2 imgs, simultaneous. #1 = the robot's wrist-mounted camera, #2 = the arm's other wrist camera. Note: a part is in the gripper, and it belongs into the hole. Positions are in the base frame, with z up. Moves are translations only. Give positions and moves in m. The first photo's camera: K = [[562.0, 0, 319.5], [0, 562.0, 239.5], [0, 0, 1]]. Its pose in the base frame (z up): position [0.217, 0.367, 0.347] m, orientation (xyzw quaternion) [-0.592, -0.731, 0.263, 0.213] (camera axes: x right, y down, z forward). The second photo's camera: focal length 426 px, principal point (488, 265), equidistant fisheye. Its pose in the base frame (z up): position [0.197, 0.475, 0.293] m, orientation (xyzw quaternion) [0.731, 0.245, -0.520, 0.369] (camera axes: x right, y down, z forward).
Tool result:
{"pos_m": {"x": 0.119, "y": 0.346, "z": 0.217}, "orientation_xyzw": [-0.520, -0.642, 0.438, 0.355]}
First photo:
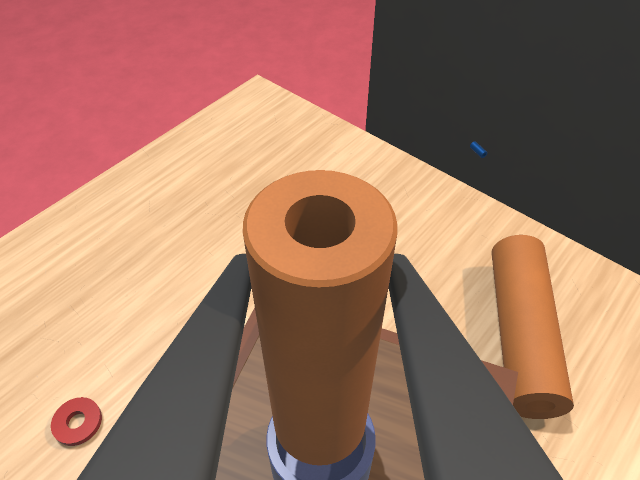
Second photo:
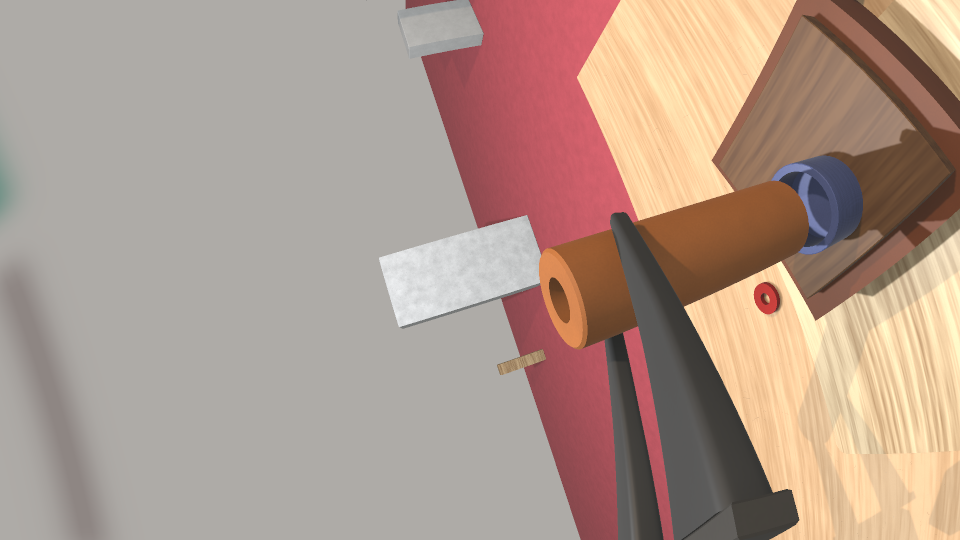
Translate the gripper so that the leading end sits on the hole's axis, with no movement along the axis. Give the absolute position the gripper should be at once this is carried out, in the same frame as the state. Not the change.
{"x": 0.119, "y": 0.347, "z": 0.217}

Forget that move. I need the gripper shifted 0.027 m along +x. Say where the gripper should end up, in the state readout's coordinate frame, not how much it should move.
{"x": 0.146, "y": 0.346, "z": 0.217}
